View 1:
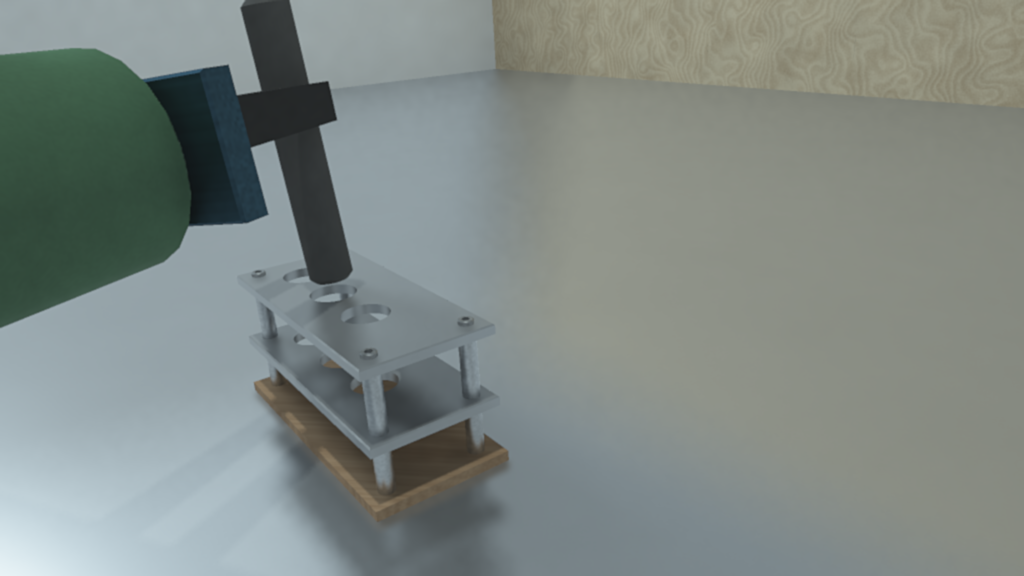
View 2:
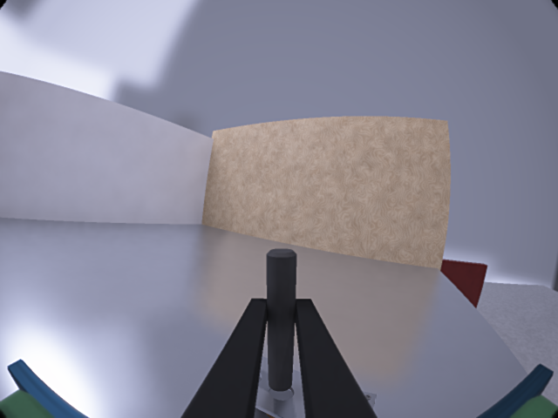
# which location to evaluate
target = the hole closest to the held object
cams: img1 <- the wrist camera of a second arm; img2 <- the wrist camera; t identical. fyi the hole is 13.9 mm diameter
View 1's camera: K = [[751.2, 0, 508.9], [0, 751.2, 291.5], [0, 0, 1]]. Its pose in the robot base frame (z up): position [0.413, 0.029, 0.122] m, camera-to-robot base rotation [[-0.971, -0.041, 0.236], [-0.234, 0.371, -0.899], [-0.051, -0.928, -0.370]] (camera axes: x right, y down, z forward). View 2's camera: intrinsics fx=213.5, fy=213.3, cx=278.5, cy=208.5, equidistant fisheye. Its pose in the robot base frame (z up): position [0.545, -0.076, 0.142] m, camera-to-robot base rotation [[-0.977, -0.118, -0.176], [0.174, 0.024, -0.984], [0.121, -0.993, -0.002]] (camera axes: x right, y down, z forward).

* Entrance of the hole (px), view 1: x=333, y=292
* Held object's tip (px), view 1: x=332, y=279
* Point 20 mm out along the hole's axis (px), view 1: x=323, y=228
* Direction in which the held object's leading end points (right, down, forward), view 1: [0.15, 0.93, 0.32]
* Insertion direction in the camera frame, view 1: [0.05, 0.93, 0.37]
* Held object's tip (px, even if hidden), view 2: x=280, y=385
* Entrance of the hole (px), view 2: x=281, y=391
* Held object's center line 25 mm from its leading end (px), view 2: x=280, y=353
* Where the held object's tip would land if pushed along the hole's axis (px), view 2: x=279, y=389
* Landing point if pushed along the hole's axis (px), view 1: x=334, y=290

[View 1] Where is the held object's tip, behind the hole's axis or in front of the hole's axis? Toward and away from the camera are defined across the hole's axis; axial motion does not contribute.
Behind

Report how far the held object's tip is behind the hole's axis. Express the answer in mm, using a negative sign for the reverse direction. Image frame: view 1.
2

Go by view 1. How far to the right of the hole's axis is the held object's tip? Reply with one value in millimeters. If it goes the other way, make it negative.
0

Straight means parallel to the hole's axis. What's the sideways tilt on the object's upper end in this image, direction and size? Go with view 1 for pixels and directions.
Left, 5°

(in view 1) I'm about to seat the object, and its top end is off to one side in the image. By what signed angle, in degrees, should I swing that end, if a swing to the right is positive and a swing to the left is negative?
5°

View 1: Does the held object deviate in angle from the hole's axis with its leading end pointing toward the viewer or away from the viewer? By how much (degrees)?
4 deg toward

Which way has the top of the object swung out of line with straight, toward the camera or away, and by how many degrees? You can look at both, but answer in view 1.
Away from the camera, 4°
